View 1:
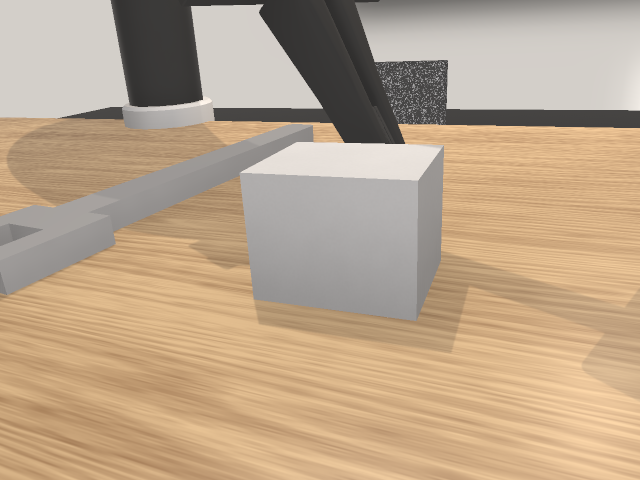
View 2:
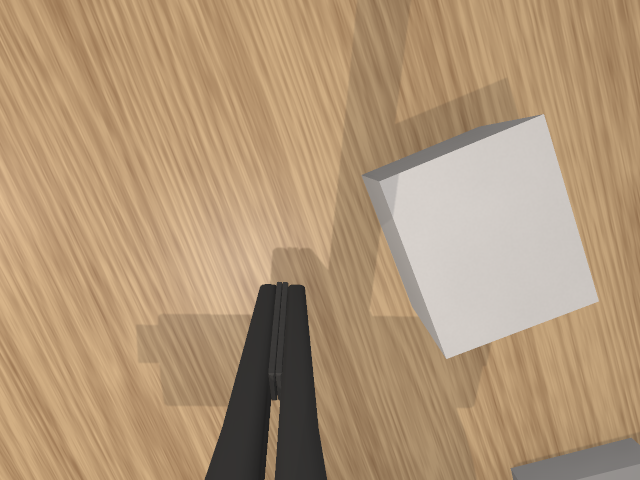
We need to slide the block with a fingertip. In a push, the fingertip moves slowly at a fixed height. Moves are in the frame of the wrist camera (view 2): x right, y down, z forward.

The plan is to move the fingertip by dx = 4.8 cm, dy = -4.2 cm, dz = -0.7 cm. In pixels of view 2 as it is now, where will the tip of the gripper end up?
(429, 171)

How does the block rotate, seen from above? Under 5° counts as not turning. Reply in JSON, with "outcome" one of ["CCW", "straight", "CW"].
{"outcome": "CW"}
